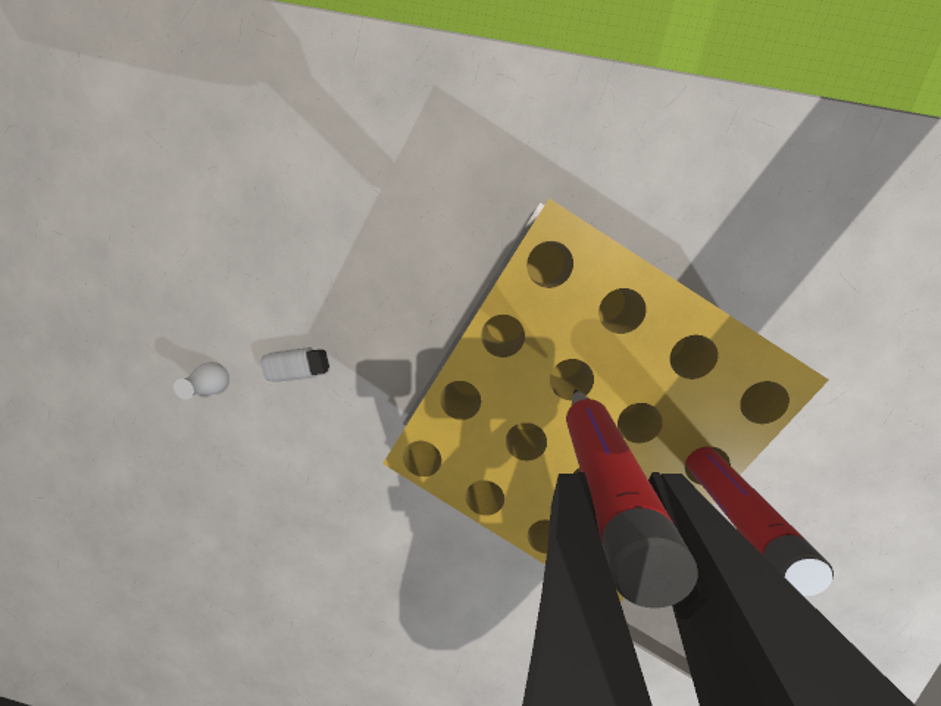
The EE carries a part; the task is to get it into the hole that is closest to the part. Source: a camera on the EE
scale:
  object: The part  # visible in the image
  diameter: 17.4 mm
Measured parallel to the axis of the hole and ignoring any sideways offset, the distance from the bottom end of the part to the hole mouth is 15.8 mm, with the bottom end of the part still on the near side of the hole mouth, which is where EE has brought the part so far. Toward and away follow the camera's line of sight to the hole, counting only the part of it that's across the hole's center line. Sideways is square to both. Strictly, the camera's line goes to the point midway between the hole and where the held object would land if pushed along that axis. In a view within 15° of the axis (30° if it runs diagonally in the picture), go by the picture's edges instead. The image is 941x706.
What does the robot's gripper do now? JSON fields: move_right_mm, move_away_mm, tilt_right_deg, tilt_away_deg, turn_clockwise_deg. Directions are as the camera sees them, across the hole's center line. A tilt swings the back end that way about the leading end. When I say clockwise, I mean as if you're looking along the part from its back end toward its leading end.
{"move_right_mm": 0.4, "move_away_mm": -0.8, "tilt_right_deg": 0, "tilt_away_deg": 0, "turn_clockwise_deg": 0}

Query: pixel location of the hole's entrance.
(571, 379)

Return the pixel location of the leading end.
(575, 390)

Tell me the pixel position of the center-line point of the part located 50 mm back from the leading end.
(593, 432)

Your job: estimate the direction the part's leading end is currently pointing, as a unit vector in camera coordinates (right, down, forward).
[0.11, -0.23, 0.97]

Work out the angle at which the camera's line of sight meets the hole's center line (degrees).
18°

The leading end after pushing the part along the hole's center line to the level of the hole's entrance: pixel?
(571, 381)
